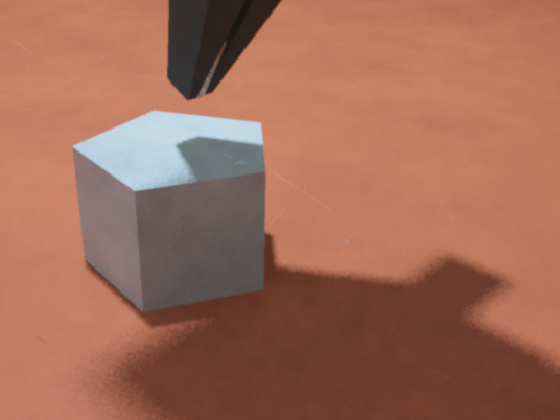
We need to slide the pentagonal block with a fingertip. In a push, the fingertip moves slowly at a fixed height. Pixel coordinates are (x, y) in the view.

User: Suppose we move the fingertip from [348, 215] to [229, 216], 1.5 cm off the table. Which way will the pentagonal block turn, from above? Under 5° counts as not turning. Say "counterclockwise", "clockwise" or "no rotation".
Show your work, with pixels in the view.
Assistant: In the view, it goes mostly left.
The center of mass is at [180, 204]. Projected to the push's height, it's at [180, 217].
The push's line passes through the center of mass.
Pushing left, through the center of mass, slides it with almost no turn.
Answer: no rotation
